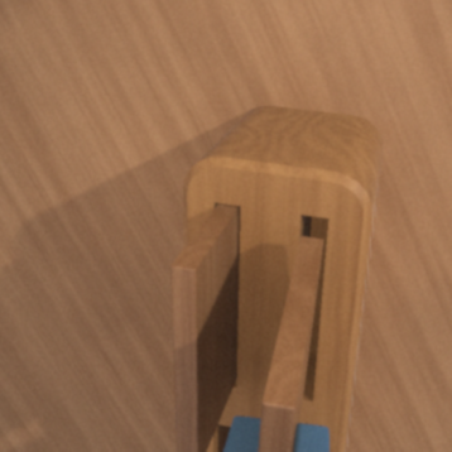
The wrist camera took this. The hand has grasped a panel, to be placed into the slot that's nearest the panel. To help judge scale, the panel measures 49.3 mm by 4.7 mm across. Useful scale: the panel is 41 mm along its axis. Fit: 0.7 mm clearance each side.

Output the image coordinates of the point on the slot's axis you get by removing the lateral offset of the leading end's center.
(305, 321)
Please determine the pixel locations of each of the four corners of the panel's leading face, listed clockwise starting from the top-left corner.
(301, 235), (323, 238), (302, 402), (283, 399)
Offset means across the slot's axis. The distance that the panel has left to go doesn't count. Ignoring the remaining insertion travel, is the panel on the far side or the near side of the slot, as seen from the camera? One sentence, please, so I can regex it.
It is on the far side.
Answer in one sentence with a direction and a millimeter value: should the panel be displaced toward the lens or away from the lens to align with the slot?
It should be displaced 1.6 mm toward the lens.
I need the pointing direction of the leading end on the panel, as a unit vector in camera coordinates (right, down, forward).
[0.10, -0.43, 0.90]
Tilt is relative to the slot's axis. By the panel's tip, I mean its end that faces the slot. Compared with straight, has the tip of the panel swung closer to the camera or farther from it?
closer
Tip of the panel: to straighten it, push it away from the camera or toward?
Away
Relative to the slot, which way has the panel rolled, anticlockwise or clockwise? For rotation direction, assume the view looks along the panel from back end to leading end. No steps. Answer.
clockwise
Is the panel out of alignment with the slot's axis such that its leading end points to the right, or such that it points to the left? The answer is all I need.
left
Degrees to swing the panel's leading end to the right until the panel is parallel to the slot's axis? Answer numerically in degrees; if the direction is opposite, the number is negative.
5
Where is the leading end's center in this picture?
(301, 326)
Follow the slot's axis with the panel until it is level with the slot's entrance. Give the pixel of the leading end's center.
(304, 319)
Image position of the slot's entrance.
(307, 314)
